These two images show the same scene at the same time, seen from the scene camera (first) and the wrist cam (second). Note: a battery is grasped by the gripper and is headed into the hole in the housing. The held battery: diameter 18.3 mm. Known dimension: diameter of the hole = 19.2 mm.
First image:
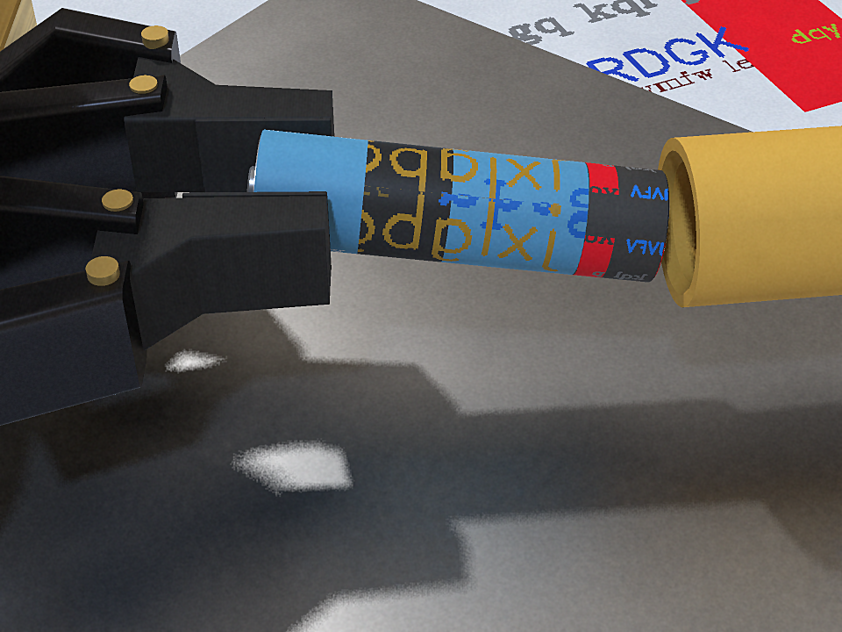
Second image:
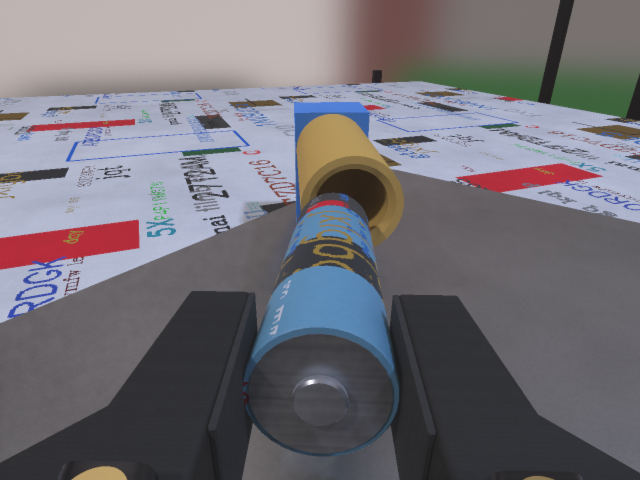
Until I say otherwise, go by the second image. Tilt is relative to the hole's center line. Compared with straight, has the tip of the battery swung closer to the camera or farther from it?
farther

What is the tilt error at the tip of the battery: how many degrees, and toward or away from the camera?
9° away from the camera

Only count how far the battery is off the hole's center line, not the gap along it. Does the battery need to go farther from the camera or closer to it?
Closer to the camera, by 3.2 mm.

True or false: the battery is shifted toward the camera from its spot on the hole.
False

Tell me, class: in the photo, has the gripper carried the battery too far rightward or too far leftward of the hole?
It has carried it too far leftward.

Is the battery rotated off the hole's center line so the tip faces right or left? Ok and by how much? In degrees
right, 4°

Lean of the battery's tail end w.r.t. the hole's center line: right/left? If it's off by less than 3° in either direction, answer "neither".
left
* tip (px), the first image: (656, 226)
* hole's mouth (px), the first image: (676, 223)
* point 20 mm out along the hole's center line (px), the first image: (551, 232)
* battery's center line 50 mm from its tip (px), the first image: (350, 195)
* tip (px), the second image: (333, 227)
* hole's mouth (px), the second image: (352, 206)
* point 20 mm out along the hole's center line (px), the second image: (365, 241)
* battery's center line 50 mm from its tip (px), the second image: (325, 328)
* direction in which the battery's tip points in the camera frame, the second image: [0.05, -0.33, 0.94]
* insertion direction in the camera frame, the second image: [-0.07, -0.44, 0.89]
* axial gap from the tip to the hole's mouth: 1.6 mm
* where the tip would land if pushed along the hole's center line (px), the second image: (332, 224)
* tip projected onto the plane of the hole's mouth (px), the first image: (665, 225)
